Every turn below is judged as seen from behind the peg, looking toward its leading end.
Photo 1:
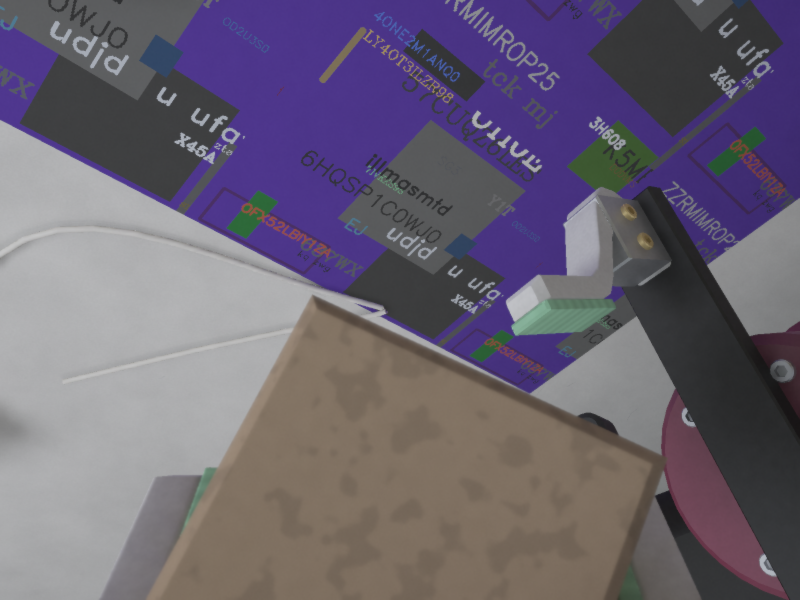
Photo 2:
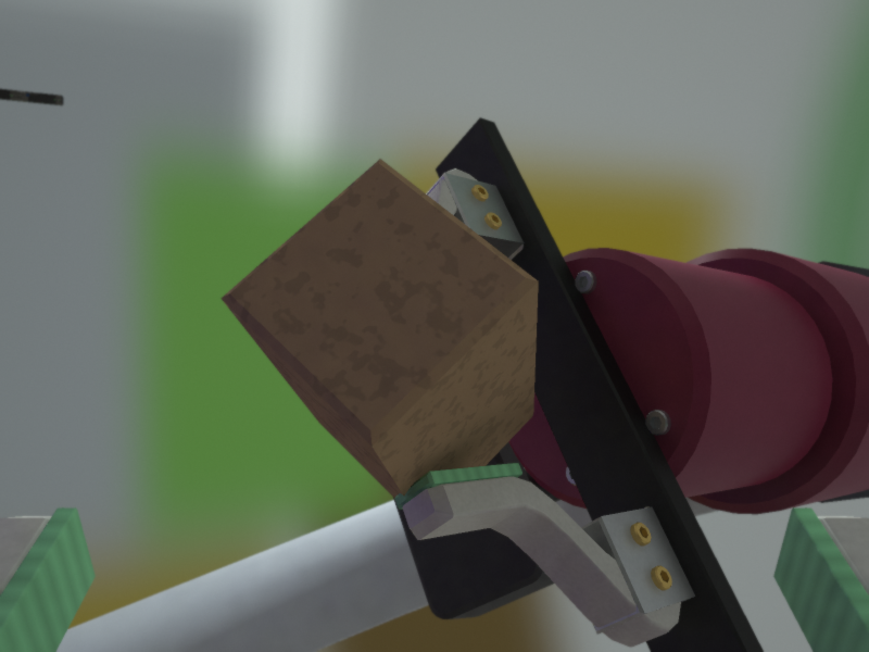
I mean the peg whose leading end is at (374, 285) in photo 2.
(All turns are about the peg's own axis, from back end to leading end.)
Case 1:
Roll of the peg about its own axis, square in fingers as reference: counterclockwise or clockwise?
clockwise
